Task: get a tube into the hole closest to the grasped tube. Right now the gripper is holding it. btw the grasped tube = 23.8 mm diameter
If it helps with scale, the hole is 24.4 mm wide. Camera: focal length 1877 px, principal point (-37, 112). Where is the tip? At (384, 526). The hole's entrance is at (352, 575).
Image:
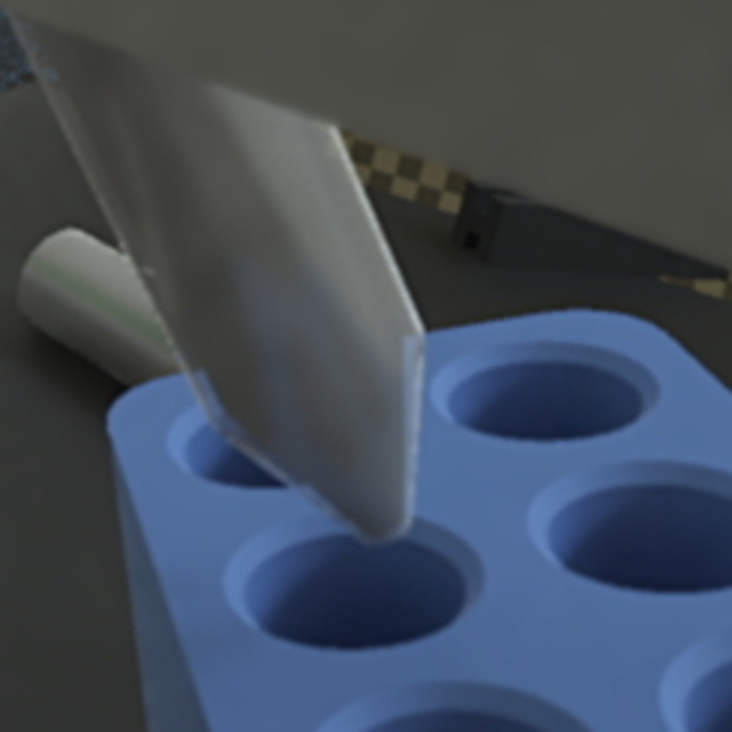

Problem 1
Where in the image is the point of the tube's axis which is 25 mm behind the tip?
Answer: (298, 341)
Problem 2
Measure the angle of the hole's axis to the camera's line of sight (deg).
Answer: 57.9
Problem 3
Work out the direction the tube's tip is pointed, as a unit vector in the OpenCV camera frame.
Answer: [0.43, 0.83, 0.35]
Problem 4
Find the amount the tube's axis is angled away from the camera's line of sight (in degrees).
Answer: 52.8
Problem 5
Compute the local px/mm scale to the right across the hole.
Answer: 9.2
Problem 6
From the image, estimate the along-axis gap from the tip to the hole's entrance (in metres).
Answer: 0.008
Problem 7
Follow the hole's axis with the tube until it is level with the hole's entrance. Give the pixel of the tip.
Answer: (390, 593)
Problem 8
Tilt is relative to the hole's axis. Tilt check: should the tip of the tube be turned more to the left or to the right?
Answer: left
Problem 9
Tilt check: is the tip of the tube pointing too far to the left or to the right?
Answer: right
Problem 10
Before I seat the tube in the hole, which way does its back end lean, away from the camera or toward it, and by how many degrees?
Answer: Toward the camera, by 8.1 degrees.
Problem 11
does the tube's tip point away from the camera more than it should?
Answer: yes
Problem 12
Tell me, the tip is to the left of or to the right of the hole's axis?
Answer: right
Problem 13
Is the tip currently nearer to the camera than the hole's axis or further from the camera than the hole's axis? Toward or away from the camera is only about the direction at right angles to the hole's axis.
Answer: nearer
